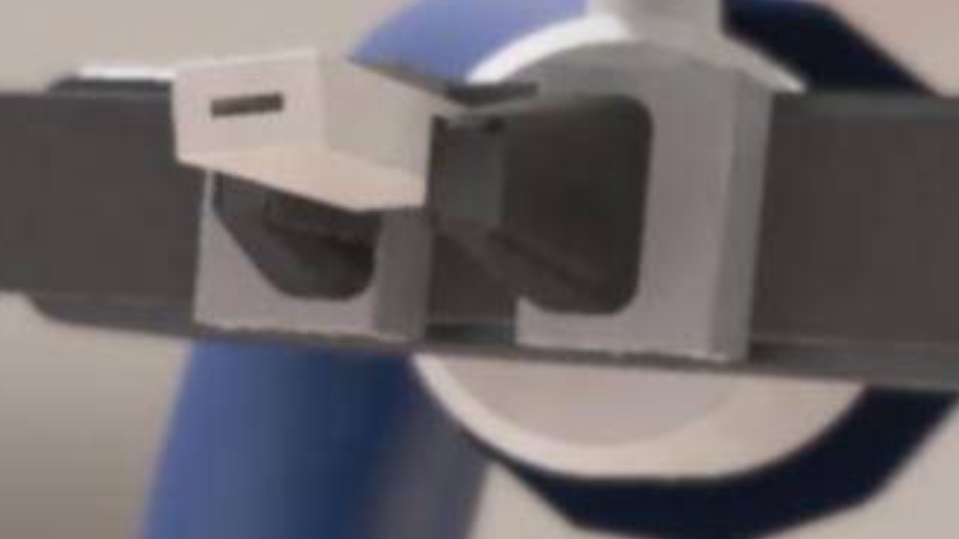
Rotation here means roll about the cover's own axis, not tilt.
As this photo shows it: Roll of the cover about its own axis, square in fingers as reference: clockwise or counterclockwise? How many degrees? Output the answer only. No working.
Counterclockwise, 6.8°
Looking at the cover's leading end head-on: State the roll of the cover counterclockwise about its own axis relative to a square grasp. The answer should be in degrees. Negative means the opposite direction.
6.8
